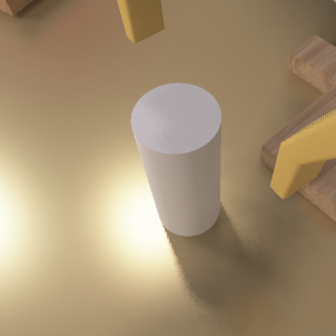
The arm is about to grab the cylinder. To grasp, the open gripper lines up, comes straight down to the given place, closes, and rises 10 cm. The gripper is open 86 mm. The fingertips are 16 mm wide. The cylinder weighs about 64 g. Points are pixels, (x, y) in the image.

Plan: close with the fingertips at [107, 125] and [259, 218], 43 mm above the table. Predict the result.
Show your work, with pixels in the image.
Way in: clear.
The fingers overlap it by 33 mm from their tips.
Width at the pads: 34 mm
Once gripped, the pads press on it head-on.
Weight: about 64 g
Center of mass: [183, 170], 3 mm horizontally from the middle of where it's gripped
The pads can hold that.
Answer: It's held firmly, and lifts cleanly.
